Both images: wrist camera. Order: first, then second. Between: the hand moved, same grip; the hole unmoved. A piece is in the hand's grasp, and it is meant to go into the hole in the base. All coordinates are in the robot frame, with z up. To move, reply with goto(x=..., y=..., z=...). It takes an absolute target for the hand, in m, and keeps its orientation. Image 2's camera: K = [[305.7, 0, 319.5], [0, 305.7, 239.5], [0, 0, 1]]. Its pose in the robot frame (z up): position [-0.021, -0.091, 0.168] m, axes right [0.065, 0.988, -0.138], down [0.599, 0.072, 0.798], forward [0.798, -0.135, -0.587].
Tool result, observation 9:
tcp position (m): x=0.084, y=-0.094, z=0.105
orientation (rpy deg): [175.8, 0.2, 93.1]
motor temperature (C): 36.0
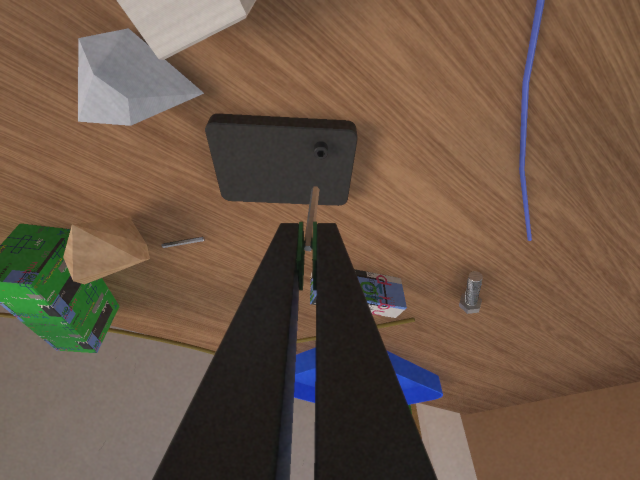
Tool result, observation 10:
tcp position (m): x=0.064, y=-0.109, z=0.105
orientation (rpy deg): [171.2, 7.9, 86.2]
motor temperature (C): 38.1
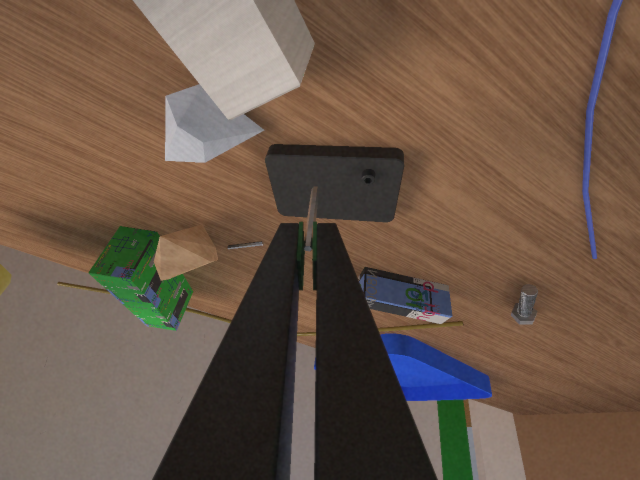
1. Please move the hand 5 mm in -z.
goto(x=0.064, y=-0.109, z=0.100)
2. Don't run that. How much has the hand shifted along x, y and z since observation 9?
x=-0.020, y=-0.015, z=0.000
